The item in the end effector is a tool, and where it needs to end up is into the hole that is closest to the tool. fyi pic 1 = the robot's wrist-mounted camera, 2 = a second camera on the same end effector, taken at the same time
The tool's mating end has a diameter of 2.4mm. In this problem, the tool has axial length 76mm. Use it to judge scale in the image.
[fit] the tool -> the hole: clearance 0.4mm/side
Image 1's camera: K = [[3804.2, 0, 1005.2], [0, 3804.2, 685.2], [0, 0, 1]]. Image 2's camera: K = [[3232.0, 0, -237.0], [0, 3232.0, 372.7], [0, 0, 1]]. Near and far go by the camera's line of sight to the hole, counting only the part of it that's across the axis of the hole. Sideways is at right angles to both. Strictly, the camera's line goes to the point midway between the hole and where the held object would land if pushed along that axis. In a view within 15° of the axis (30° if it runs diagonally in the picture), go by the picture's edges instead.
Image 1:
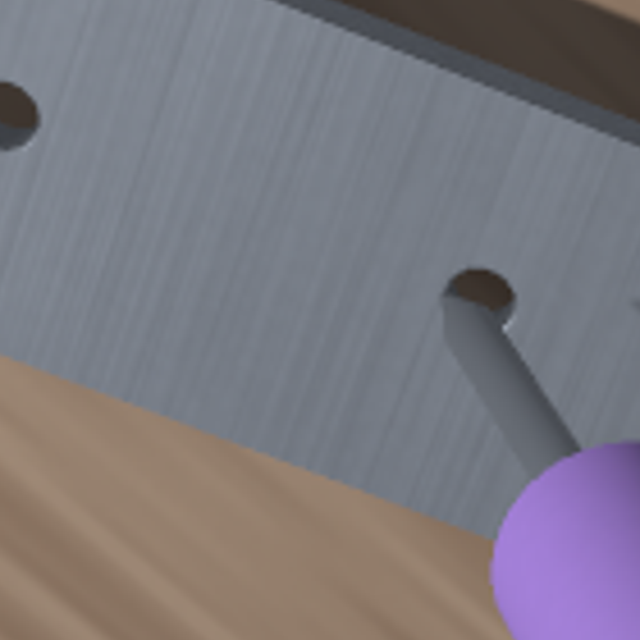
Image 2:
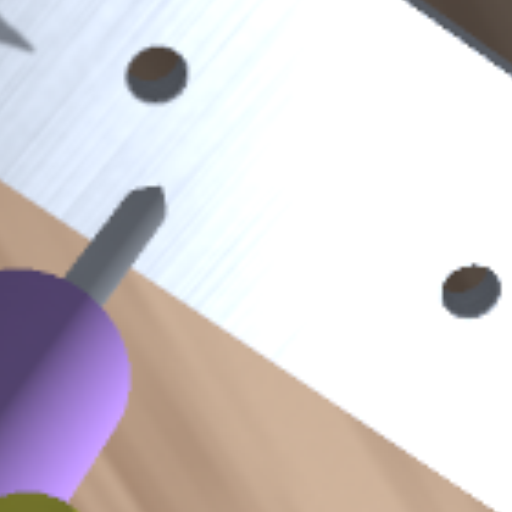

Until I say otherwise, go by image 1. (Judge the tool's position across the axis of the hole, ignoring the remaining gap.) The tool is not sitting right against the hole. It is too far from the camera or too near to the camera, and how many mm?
Too near to the camera, by 3 mm.
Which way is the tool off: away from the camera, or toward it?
toward
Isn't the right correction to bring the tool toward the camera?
No
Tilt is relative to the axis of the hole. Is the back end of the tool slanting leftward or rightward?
It slants rightward.
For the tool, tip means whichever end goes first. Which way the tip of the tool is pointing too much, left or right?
It points too much to the left.
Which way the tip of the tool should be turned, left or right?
It should be turned to the right.
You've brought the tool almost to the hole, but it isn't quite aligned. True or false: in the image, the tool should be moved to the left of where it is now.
False
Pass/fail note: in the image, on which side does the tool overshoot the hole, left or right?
Left
